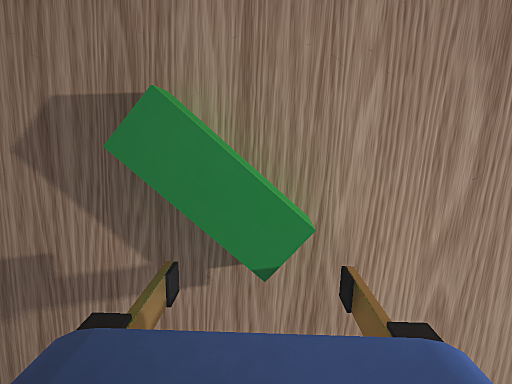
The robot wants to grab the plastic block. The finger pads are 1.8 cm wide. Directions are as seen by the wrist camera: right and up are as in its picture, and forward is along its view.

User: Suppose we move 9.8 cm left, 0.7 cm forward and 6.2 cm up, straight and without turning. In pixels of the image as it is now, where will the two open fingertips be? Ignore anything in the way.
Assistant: (12, 164) and (164, 167)

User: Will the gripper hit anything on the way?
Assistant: Yes.

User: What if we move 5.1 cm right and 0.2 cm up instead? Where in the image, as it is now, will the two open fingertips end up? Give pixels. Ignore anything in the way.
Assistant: (271, 272) and (433, 277)

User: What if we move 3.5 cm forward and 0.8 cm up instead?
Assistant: (192, 249) and (325, 253)
